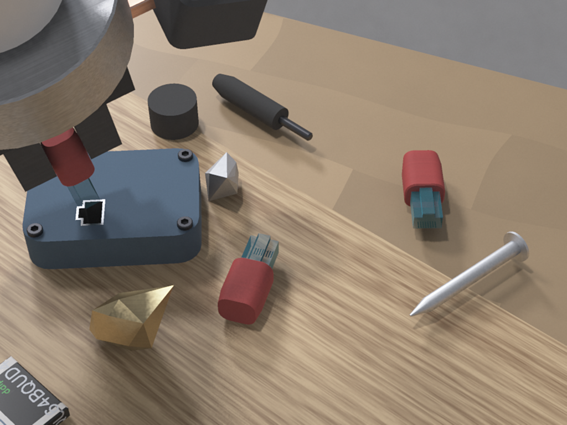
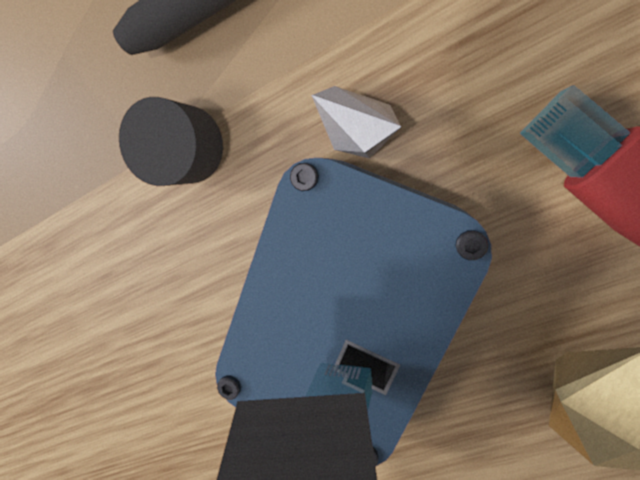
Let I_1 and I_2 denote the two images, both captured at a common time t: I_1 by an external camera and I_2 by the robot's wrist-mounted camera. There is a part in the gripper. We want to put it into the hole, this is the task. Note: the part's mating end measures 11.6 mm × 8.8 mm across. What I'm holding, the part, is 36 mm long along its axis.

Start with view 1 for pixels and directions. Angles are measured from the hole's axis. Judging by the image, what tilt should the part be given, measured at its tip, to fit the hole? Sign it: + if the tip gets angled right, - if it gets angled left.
-12°

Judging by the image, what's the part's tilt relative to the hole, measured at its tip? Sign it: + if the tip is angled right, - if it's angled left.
12°

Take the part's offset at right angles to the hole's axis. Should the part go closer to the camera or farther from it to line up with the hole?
Closer

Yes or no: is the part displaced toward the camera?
No

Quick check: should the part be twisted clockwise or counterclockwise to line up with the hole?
clockwise

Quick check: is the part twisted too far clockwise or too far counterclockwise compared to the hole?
counterclockwise
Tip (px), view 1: [88, 196]
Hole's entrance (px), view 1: [93, 212]
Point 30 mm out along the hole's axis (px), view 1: [82, 158]
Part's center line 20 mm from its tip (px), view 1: [70, 161]
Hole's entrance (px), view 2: [365, 367]
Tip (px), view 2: [346, 376]
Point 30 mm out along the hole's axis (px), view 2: [345, 459]
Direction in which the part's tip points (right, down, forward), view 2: [0.30, -0.37, 0.88]
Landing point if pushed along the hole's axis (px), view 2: [350, 365]
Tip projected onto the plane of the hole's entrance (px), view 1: [90, 206]
